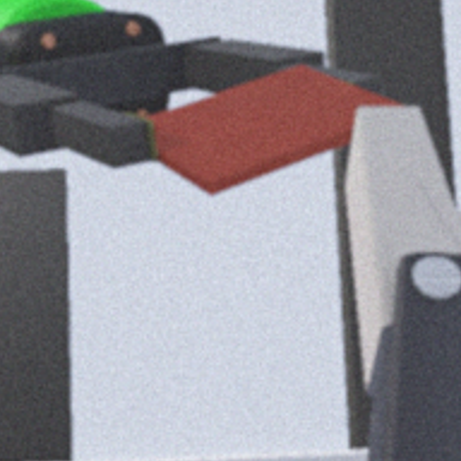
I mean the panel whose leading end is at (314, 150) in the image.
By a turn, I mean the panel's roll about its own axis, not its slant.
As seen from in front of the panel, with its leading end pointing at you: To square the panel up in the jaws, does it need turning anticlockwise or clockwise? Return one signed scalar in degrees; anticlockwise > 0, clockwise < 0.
-7
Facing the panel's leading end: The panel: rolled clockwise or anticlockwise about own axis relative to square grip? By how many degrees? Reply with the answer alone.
Anticlockwise, 7°
